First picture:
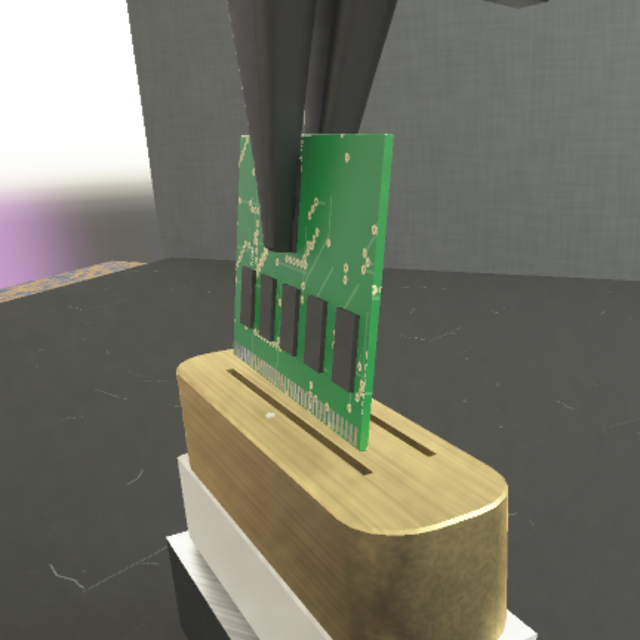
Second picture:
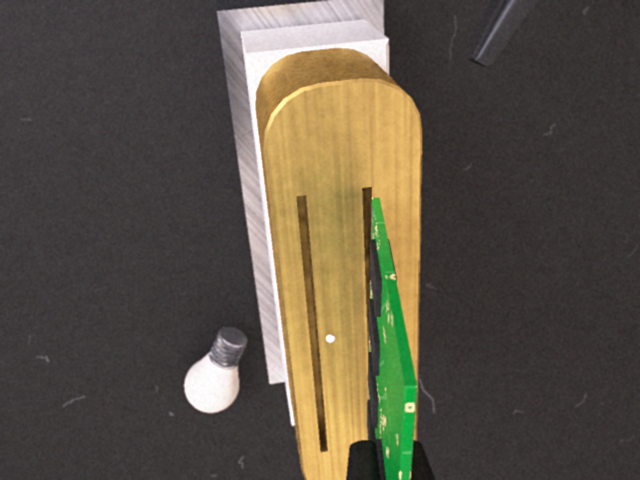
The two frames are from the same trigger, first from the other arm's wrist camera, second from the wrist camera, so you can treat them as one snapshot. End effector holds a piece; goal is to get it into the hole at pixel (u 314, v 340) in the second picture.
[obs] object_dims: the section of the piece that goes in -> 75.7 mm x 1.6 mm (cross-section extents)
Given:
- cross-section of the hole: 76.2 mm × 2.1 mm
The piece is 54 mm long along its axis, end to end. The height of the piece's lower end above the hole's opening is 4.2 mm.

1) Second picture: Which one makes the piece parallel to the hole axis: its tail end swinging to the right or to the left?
right

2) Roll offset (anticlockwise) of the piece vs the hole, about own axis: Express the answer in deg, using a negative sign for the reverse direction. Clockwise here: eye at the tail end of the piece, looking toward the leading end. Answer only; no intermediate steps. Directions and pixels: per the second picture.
-2.3

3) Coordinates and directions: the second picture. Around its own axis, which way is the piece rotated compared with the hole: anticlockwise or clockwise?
clockwise

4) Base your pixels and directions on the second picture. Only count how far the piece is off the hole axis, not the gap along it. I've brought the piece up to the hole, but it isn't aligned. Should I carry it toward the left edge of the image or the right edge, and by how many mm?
The left edge, 13 mm

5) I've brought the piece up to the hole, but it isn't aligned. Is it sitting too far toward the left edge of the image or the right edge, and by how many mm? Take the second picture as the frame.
The right edge, 13 mm
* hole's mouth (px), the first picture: (342, 399)
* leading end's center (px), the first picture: (288, 394)
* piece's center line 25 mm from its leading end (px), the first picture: (294, 280)
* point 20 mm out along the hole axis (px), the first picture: (336, 314)
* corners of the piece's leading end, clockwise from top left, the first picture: (235, 355), (241, 355), (363, 448), (355, 449)
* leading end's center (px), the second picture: (372, 342)
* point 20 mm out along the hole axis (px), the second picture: (328, 399)
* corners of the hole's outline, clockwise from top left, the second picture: (296, 201), (306, 200), (327, 448), (320, 449)
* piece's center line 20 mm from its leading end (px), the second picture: (380, 405)
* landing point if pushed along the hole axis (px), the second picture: (368, 331)
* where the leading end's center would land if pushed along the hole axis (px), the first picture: (289, 411)

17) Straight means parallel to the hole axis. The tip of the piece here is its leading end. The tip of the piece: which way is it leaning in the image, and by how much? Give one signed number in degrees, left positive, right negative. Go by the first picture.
7.7°
